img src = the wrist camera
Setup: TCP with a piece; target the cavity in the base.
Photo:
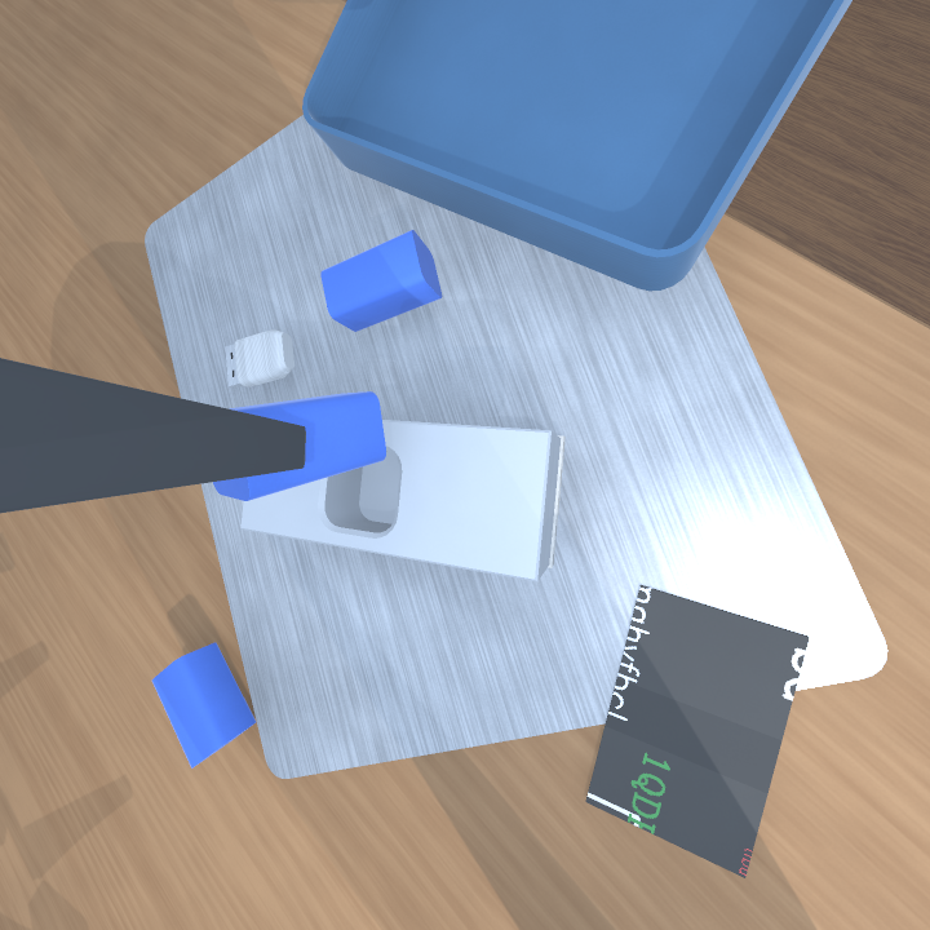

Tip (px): (361, 426)
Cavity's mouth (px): (358, 489)
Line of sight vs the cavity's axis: 32 deg
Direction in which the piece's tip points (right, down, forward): [0.63, -0.22, 0.74]
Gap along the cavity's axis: 13.5 mm
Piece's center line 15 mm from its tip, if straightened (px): (334, 421)
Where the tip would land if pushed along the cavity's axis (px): (380, 430)

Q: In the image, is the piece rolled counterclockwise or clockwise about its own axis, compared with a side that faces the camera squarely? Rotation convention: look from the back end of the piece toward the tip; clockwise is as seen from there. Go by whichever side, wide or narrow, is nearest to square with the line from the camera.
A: Clockwise

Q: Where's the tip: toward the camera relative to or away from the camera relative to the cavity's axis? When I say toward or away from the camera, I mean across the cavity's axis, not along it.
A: Toward

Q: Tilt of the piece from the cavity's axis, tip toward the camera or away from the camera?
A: Toward

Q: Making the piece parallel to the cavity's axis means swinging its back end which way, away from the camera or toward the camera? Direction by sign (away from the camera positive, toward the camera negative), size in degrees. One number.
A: -21

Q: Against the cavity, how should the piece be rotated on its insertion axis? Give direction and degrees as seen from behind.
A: Clockwise 4°
